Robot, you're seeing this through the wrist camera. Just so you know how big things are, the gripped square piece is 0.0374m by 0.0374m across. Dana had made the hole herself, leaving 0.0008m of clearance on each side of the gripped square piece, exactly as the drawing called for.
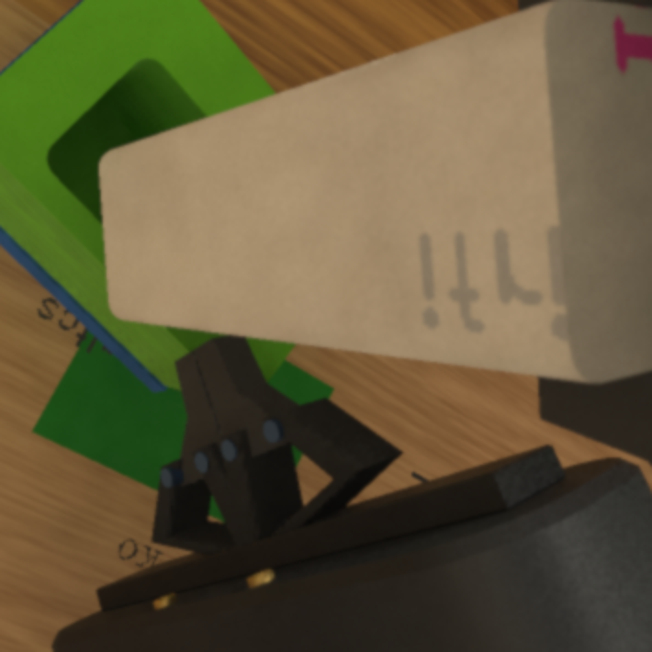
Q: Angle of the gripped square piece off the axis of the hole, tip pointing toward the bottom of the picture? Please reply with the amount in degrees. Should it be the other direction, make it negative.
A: -1
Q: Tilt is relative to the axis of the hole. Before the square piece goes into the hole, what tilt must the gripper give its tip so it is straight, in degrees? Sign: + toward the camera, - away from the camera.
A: -2°
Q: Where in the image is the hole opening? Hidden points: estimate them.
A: (151, 163)
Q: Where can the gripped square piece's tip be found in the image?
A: (181, 230)
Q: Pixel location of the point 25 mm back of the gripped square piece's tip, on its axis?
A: (237, 225)
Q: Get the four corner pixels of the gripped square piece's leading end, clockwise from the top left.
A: (97, 149), (245, 148), (256, 303), (110, 322)
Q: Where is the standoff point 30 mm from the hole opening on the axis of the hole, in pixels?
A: (208, 145)
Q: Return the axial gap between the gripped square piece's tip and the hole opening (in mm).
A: 11.6
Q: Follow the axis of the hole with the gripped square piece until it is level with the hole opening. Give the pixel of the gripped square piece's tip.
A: (160, 233)
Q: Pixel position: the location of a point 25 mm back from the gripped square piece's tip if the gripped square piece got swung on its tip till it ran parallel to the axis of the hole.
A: (234, 224)
